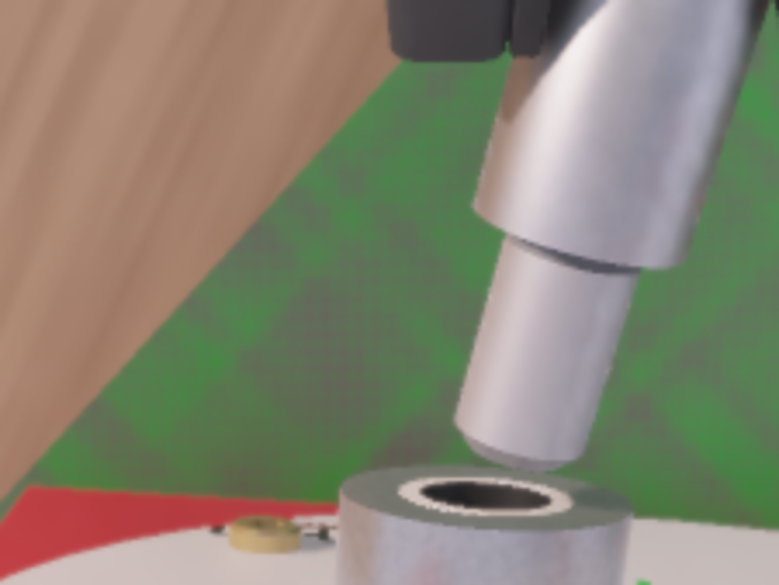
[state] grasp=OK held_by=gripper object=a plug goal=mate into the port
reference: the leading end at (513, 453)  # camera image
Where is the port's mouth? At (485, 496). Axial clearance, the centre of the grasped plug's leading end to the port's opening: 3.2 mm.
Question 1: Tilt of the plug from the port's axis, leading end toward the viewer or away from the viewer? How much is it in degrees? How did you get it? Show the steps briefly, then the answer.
If it were straight, the plug would be seen about 79° from end-on
It's seen about 72° from end-on
Its rear end leans 79 - 72 = 7° toward the viewer, so its leading end points away from the viewer
Answer: Away, 7°
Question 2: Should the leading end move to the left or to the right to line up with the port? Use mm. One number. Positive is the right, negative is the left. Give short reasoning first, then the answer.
Leading end at (513, 453), port at (485, 496)
Gap along the axis ≈ 3.2 mm
Pushed straight in, it lands at (508, 503)
Its miss has a component of 23.1 px to the right
Scale that way ≈ 15.66 px/mm
Offset = 23.1 / 15.66 = 1.5 mm
Answer: -1.5
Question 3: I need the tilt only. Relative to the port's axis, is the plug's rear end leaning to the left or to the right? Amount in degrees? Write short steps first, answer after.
Leading end at (513, 453)
20 mm back along its center line: (610, 126)
If it were straight, that would be at (549, 113)
The difference has a component of 61.2 px to the right
At about 17.29 px/mm, that's 61.2 / 17.29 = 3.5 mm
Its rear end leans asin(3.5 / 20) = 10° that way, so its leading end points to the left
Answer: Right, 10°
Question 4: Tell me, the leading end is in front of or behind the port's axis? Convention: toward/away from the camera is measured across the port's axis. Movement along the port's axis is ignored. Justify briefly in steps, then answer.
Leading end at (513, 453), port at (485, 496)
Gap along the axis ≈ 3.2 mm
Pushed straight in, it lands at (508, 503)
Its miss has a component of 5.3 px toward the viewer
Scale that way ≈ 3.33 px/mm
Offset = 5.3 / 3.33 = 1.6 mm
Answer: In front
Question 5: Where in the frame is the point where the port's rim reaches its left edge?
(419, 491)
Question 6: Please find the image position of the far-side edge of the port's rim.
(487, 482)
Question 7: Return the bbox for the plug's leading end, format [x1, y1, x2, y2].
[469, 435, 558, 471]
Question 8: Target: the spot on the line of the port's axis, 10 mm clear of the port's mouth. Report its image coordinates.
(501, 337)
